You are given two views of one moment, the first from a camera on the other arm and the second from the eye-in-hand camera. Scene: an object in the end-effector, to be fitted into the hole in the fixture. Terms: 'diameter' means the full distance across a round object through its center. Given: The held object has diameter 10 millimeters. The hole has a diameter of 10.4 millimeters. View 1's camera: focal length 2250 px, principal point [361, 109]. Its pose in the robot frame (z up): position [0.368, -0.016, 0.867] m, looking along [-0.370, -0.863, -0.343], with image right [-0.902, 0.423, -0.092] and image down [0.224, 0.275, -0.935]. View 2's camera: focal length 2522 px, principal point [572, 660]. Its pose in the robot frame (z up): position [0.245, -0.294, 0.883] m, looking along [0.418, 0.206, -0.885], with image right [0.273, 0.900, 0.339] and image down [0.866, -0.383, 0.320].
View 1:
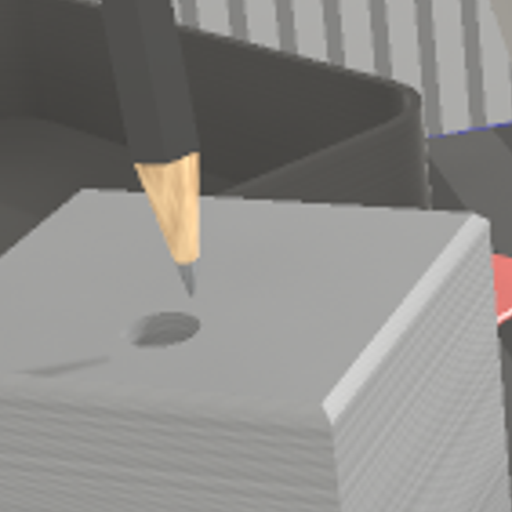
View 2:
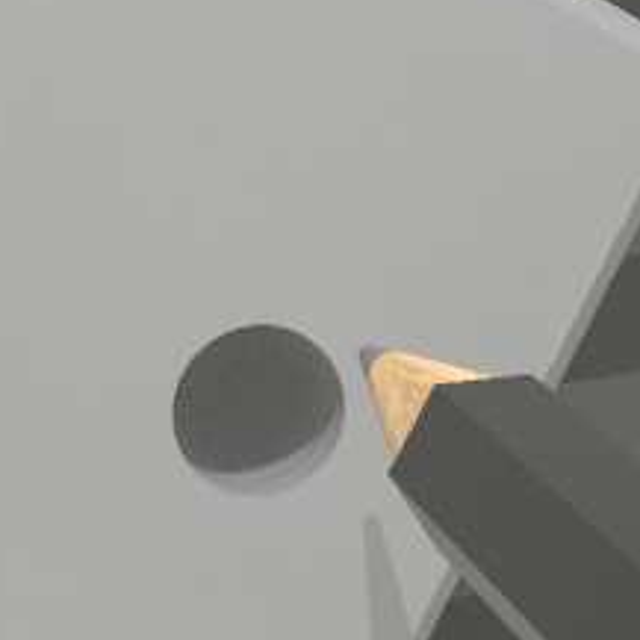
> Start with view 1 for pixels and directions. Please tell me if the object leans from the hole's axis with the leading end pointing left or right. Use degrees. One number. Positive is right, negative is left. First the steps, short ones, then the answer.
Leading end at [192, 293]
30 mm back along its center line: [150, 78]
If it were straight, that would be at [164, 74]
The difference has a component of 14.2 px left
At about 8.11 px/mm, that's 14.2 / 8.11 = 1.8 mm
Its rear end leans asin(1.8 / 30) = 3° that way, so its leading end points right
Final answer: 3
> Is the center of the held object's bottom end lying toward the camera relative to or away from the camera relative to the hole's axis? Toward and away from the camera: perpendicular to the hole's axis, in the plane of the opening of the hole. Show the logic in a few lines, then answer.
View 1: leading end at [192, 293], hole at [161, 329]
View 2: leading end at [367, 353], hole at [259, 411]
Let g be the gap along the axis, d the offset away from view 1's camera, and s the offset to the right in view 1
s ≈ 4.6 mm
In view 1 it looks 4.0 mm out along the axis: 0.91 g + 0.42 d = 4.0
In view 2 it looks 1.9 mm out along the axis: 0.32 g - 0.63 d - 0.71 s = 1.9
Solving: g = 6.6 mm, d = -4.8 mm
Final answer: Toward
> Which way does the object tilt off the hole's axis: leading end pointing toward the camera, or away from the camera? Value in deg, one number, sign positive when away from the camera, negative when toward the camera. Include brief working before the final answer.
If it were straight, the object would be seen about 66° from end-on
It's seen about 65° from end-on
Its rear end leans 66 - 65 = 1° toward the camera, so its leading end points away from the camera
Final answer: 1
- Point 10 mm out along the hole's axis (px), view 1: [152, 260]
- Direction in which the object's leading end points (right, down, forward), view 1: [0.15, 0.92, 0.37]
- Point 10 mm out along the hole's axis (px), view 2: [301, 453]
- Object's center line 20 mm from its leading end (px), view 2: [482, 461]
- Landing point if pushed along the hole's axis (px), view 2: [337, 329]
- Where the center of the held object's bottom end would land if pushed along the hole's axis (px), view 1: [198, 340]
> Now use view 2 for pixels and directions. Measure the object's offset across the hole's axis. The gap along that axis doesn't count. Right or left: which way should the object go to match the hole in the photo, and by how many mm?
Left, 4.8 mm
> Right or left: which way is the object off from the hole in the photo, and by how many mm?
Right, 4.8 mm
